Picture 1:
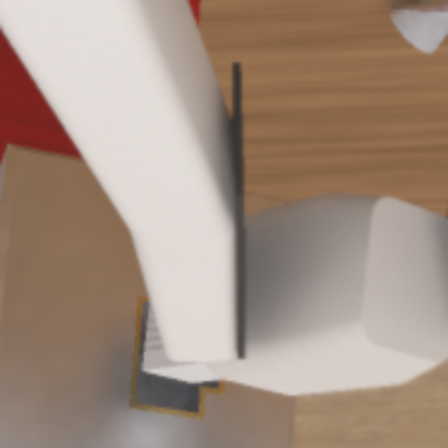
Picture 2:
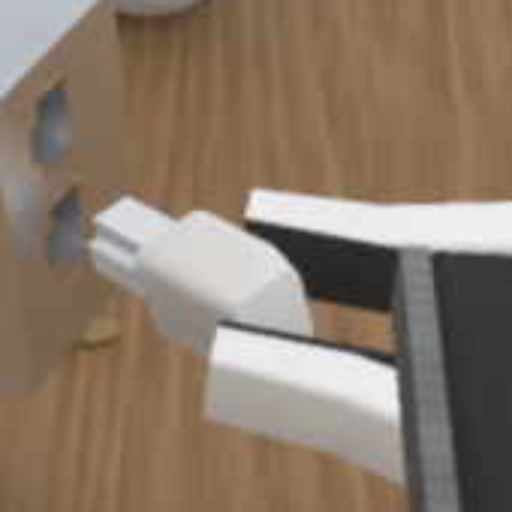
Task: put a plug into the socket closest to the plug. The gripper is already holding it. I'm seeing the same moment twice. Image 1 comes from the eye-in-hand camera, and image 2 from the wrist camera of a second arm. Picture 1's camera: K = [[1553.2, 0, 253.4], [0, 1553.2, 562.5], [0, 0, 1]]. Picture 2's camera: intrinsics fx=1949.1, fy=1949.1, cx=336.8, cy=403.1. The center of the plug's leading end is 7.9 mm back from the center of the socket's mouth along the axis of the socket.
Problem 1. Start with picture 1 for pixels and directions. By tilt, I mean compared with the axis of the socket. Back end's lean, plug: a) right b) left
a
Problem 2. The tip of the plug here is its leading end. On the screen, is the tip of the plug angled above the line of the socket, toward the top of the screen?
Yes
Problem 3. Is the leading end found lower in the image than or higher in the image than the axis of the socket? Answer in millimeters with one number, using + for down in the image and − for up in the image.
-0.6
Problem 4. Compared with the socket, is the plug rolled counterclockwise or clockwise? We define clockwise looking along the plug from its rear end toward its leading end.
counterclockwise
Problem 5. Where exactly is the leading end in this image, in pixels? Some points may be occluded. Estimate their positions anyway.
(171, 323)
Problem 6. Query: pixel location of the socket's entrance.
(170, 357)
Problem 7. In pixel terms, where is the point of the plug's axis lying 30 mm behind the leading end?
(361, 290)
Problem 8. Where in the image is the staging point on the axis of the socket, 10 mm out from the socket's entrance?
(193, 323)
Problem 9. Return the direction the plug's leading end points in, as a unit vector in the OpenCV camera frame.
[-0.62, -0.02, 0.78]
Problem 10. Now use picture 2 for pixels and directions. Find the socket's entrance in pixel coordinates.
(67, 229)
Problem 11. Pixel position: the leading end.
(119, 238)
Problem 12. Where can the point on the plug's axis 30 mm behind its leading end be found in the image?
(244, 306)
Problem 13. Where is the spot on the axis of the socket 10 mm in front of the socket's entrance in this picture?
(125, 247)
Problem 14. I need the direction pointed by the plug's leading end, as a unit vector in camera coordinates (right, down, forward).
[-0.65, -0.37, 0.66]
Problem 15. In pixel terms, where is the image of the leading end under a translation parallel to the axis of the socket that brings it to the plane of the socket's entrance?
(74, 224)
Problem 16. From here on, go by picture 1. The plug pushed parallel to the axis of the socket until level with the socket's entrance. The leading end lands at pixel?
(154, 350)
